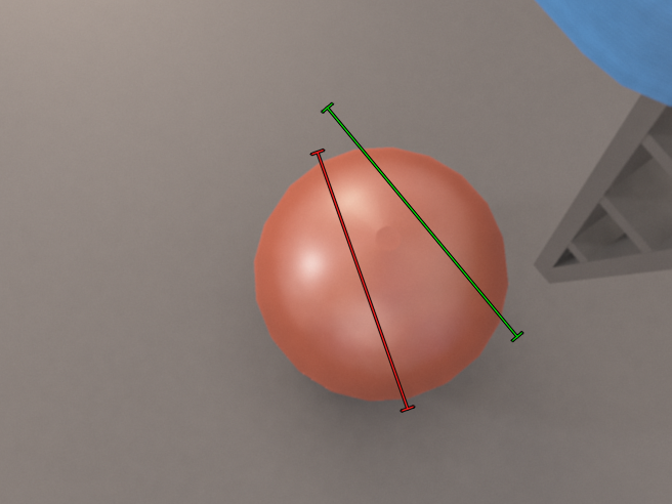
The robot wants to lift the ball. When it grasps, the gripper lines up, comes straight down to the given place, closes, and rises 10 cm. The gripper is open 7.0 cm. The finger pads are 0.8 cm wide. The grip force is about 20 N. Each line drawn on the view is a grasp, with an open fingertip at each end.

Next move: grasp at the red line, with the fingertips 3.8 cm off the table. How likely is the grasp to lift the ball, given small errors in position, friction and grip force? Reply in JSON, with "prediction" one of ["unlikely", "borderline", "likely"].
{"prediction": "likely"}
